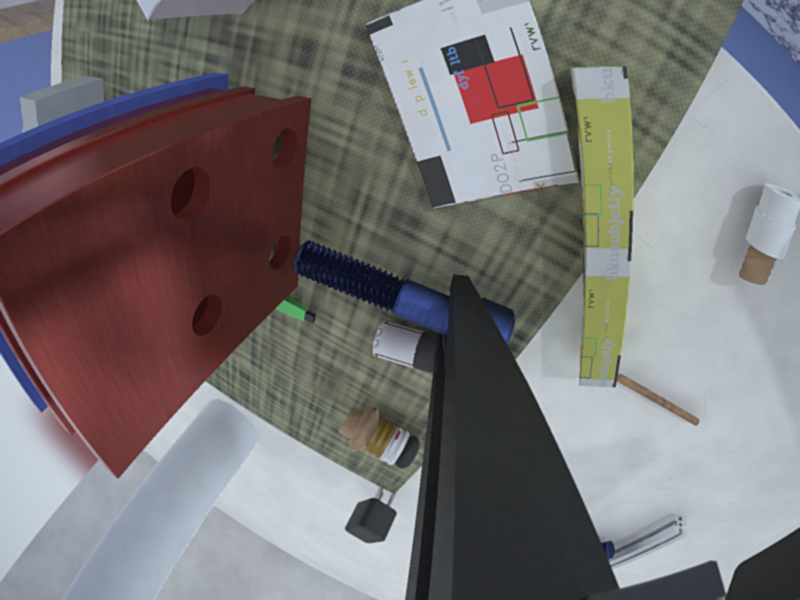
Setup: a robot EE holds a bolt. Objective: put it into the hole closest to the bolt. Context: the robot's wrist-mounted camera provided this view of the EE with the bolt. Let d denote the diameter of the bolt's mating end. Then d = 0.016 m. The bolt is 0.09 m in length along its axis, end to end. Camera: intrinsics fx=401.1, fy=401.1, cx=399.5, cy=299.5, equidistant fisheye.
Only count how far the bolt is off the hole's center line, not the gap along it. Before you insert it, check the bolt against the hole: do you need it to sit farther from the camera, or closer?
Farther

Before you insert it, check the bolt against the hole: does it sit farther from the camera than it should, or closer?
Closer

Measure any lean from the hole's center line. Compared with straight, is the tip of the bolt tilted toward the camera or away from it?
The tip is tilted 5.4° toward the camera.

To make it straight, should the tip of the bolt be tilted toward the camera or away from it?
The tip should be tilted 5.4° away from the camera.
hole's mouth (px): [280, 252]
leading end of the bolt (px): [302, 256]
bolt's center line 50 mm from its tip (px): [412, 301]
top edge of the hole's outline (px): [287, 235]
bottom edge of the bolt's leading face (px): [295, 272]
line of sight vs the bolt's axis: 70.4 degrees
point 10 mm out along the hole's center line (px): [299, 260]
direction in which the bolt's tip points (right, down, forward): [-0.92, -0.38, 0.08]

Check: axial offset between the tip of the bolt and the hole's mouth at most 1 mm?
no
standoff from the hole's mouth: 12 mm
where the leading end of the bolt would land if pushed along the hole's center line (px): [279, 247]
